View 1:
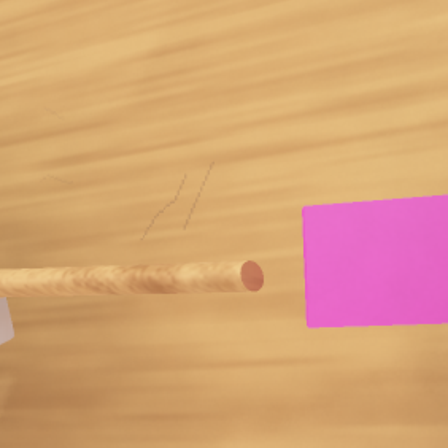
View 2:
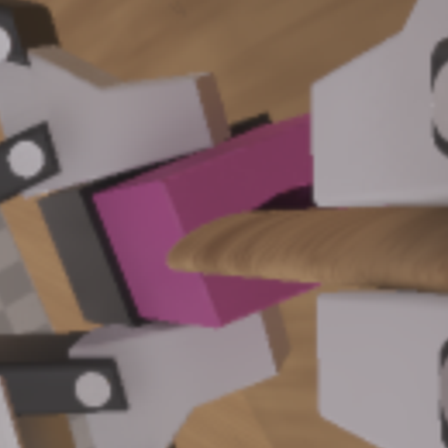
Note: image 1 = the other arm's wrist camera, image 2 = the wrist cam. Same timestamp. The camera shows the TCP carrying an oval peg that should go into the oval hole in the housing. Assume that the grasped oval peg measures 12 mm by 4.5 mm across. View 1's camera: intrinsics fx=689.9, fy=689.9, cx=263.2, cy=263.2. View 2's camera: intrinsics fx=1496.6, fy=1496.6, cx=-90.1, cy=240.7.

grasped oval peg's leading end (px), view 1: [252, 276]
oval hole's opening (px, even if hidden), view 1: [319, 272]
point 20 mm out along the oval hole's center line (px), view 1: [201, 279]
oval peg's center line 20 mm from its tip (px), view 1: [128, 279]
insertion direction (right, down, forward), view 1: [0.96, -0.06, -0.26]
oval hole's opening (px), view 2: [292, 212]
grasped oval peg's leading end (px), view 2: [219, 241]
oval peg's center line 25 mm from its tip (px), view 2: [308, 243]
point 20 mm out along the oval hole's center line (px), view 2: [363, 205]
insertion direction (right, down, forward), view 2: [-0.08, 0.01, 1.00]
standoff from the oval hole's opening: 8.0 mm
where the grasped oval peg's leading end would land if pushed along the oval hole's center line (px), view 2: [198, 242]
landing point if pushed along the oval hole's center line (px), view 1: [305, 273]
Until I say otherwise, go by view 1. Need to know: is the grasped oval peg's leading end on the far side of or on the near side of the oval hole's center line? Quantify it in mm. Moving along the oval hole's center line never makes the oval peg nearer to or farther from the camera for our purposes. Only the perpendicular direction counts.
near side, 11.0 mm
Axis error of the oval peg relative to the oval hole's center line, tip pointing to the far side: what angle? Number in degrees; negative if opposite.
-1
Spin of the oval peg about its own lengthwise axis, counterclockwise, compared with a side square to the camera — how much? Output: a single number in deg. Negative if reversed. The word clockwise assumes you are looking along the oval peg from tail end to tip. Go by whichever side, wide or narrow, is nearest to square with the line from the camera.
4
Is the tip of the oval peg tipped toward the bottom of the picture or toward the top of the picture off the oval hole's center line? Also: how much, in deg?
down, 1°
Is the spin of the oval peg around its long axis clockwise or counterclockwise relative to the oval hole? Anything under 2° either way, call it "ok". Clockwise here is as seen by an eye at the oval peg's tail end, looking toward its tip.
ok
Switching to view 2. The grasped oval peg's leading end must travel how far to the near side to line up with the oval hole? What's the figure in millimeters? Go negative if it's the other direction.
-10.7
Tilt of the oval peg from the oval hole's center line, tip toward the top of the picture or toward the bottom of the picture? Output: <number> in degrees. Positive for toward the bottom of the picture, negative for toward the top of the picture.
-1
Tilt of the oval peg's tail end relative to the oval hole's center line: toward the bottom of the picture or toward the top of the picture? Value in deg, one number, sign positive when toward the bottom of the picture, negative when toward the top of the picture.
1
